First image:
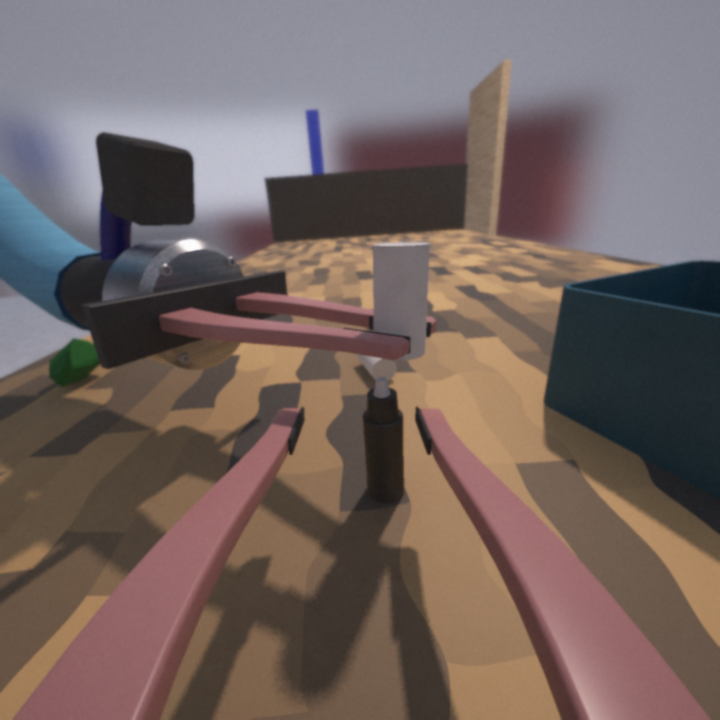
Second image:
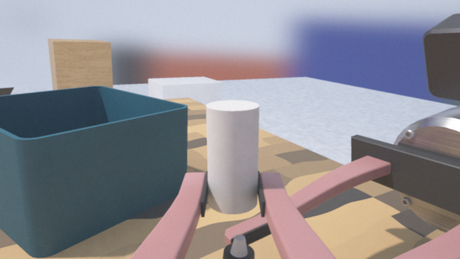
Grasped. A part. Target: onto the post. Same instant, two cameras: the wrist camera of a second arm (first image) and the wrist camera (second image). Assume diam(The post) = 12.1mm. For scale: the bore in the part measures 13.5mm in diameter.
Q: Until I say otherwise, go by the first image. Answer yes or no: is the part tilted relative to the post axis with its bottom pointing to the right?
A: No
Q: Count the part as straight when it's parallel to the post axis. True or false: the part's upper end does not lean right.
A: false
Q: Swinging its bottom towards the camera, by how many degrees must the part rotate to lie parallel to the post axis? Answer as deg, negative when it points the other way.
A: -2
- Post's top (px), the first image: x=381, y=379
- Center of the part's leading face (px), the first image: x=399, y=351
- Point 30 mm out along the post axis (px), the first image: x=378, y=295
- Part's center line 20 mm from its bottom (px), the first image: x=400, y=293
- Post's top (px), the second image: x=239, y=237
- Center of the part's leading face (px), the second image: x=232, y=202
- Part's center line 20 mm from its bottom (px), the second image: x=232, y=148
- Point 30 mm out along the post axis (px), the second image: x=245, y=156
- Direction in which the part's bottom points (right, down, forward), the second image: [0.00, 0.96, 0.27]
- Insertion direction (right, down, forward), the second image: [-0.05, 0.96, 0.28]
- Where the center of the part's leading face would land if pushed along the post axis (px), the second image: x=231, y=227
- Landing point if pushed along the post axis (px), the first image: x=399, y=378
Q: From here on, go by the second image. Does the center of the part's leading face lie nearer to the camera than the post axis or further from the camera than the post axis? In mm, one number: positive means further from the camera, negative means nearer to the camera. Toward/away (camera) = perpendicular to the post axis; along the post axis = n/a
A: 6
